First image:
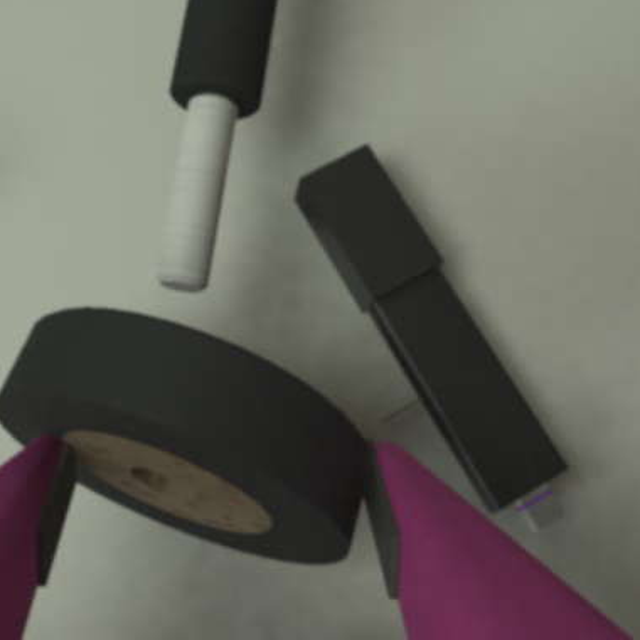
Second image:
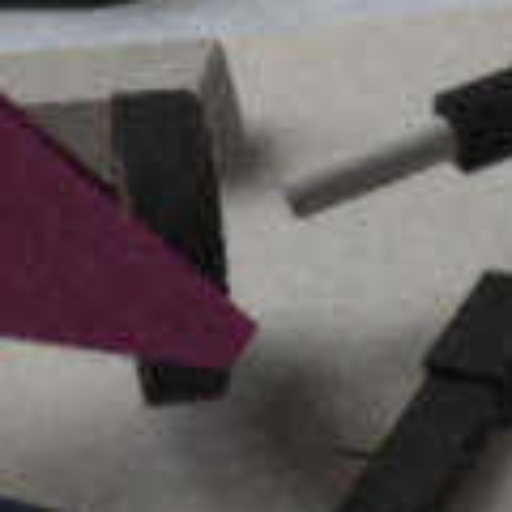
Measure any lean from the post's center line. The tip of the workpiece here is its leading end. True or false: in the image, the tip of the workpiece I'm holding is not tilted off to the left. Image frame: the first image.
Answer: True

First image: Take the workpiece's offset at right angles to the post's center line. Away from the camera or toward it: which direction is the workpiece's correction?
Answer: Away from the camera.

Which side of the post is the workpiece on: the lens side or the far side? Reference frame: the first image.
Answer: the lens side

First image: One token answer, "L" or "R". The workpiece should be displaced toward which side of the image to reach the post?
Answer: L

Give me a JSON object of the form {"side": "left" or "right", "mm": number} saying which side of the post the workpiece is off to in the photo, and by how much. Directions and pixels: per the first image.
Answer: {"side": "right", "mm": 4.8}

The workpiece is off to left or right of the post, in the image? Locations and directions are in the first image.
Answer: Right

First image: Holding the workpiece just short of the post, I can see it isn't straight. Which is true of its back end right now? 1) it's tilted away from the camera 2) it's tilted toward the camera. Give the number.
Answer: 2
